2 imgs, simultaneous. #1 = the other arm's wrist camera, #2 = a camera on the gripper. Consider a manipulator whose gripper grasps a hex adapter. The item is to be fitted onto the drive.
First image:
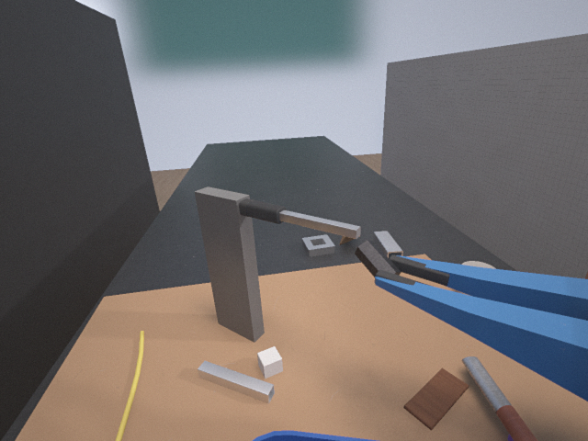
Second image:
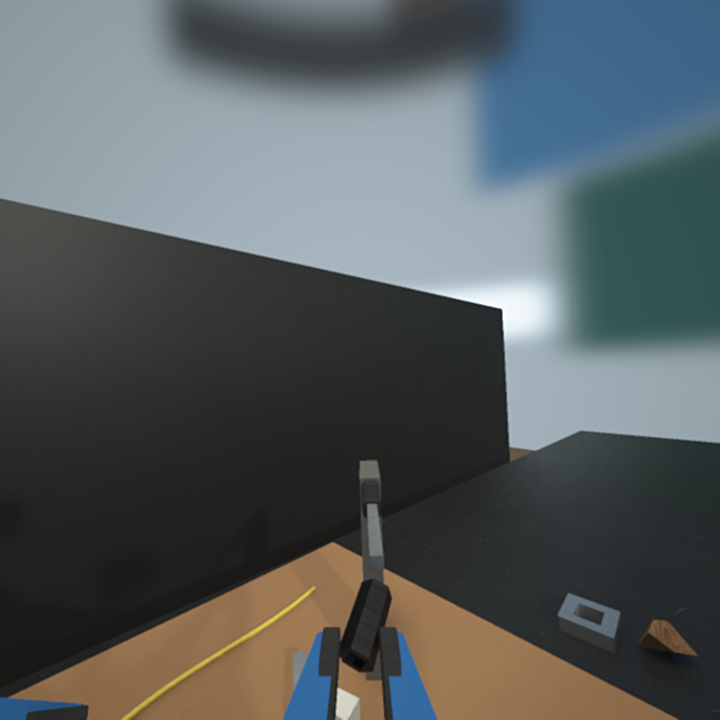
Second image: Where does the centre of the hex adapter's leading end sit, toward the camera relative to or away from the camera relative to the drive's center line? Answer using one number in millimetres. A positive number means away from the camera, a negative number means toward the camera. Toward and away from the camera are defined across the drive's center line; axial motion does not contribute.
+8.9
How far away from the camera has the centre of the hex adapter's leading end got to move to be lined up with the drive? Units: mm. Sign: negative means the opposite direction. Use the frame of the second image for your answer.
-8.9
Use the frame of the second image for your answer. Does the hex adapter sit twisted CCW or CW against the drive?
It sits twisted 23° CW.
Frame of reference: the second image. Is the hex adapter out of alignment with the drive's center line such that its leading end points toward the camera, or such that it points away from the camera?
toward
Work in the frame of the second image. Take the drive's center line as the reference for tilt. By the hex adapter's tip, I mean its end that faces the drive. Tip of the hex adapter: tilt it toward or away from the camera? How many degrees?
Away, 26°
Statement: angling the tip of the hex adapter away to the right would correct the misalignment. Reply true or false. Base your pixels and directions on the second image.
false
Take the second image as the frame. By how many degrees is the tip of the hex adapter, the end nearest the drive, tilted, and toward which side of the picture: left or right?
22° to the right
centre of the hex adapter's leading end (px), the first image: [363, 246]
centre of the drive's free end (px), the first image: [358, 232]
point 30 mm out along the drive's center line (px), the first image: [406, 243]
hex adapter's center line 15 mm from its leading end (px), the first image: [378, 264]
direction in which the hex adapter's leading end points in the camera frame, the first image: [-0.51, -0.67, 0.55]
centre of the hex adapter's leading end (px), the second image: [377, 589]
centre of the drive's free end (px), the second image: [376, 563]
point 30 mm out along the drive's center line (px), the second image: [380, 610]
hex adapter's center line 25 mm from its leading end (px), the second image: [356, 655]
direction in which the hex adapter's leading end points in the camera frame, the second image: [0.34, -0.40, 0.85]
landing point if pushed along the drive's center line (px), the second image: [376, 583]
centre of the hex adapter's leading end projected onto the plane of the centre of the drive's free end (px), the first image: [357, 245]
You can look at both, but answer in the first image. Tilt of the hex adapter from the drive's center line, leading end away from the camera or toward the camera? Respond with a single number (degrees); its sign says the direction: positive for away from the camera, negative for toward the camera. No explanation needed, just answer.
+7
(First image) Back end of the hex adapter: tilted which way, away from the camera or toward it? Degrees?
Toward the camera, 7°
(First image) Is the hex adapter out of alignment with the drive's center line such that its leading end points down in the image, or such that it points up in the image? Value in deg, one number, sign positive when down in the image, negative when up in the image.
-32
